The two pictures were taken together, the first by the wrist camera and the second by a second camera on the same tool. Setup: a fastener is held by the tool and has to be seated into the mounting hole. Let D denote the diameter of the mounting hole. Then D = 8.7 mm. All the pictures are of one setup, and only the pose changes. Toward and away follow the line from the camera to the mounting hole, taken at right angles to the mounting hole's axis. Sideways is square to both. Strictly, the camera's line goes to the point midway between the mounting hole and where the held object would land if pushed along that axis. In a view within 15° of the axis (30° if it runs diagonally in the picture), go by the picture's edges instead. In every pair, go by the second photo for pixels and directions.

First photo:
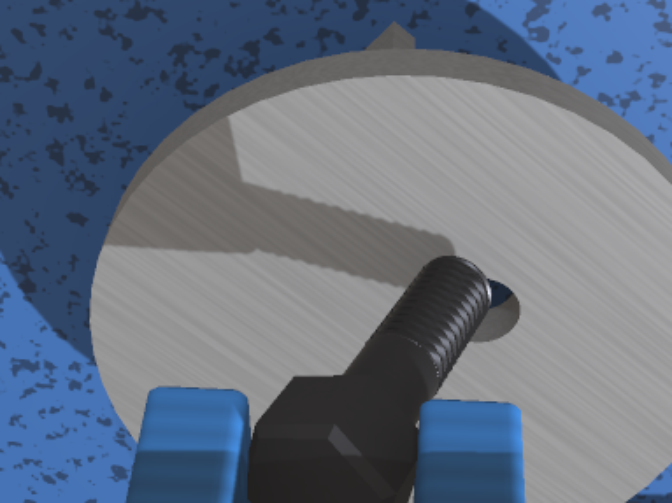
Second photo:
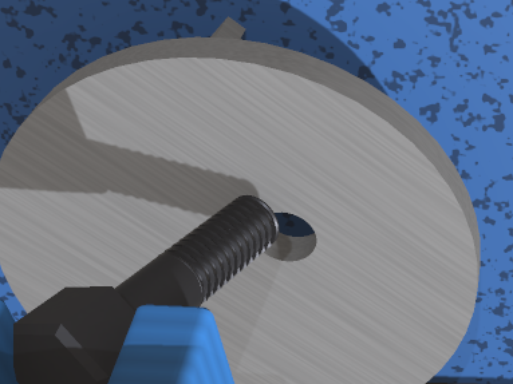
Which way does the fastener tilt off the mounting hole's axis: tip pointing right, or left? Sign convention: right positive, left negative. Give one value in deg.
22
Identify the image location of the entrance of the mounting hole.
(284, 237)
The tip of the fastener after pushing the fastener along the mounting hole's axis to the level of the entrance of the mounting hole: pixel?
(261, 206)

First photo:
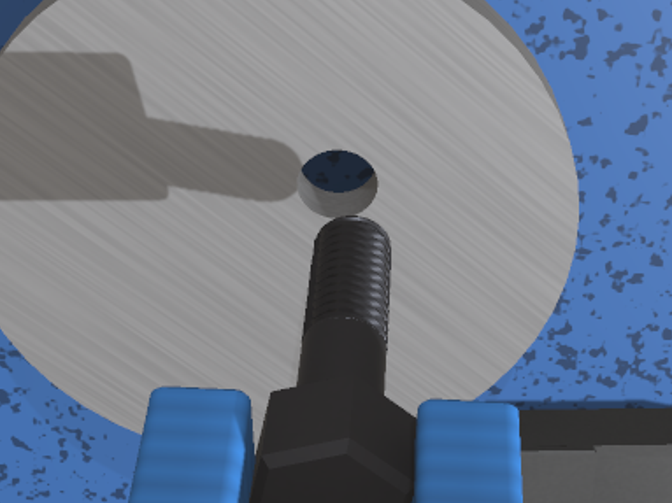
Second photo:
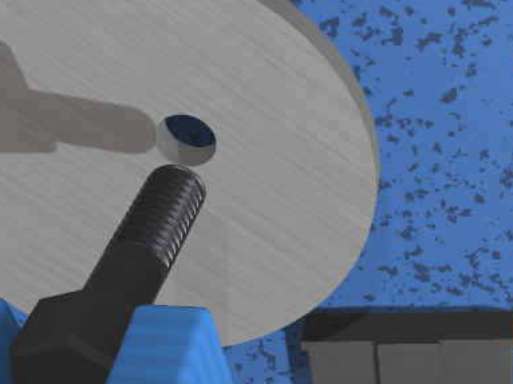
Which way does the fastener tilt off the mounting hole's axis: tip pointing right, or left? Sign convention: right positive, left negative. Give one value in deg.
1
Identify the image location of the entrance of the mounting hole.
(185, 141)
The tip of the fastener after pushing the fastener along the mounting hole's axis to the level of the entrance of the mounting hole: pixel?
(198, 145)

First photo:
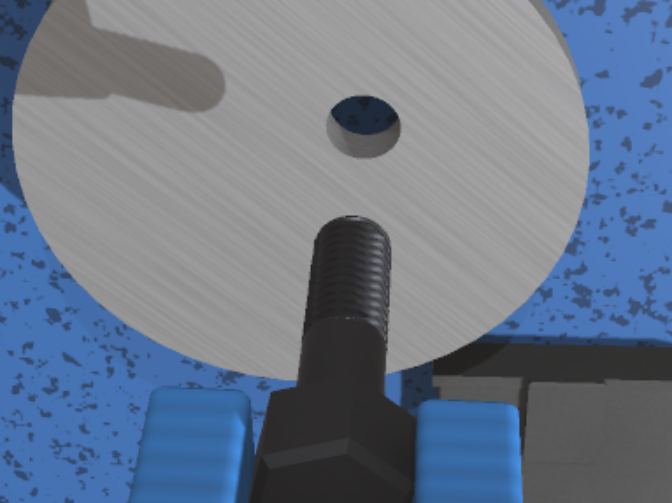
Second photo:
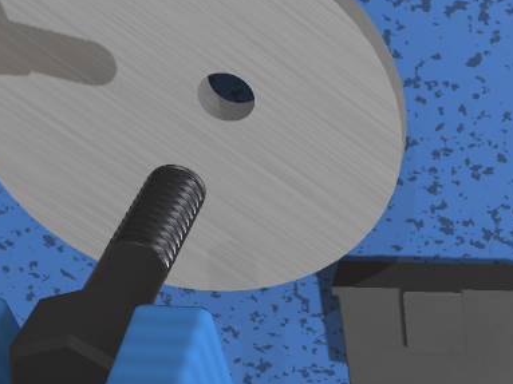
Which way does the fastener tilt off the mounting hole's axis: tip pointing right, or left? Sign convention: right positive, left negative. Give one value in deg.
0
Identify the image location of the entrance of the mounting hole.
(226, 97)
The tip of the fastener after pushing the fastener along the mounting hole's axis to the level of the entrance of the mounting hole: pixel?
(226, 97)
